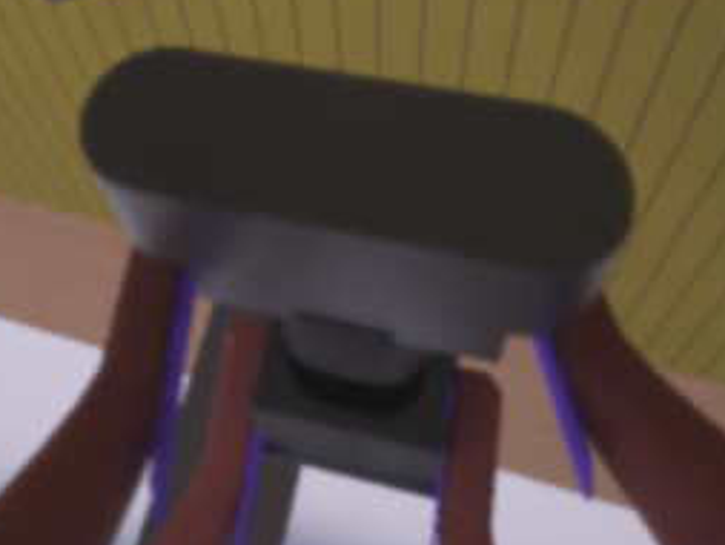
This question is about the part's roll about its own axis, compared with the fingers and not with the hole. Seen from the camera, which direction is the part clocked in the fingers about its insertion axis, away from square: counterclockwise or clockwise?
clockwise
